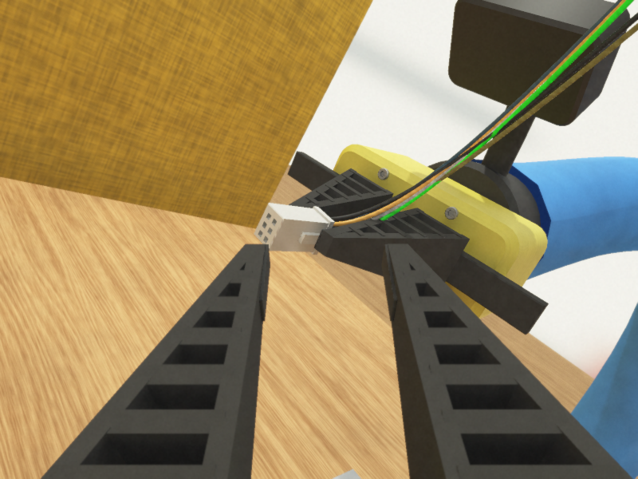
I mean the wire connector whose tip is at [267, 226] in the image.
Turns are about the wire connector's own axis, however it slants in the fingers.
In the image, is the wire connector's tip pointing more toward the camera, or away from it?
toward
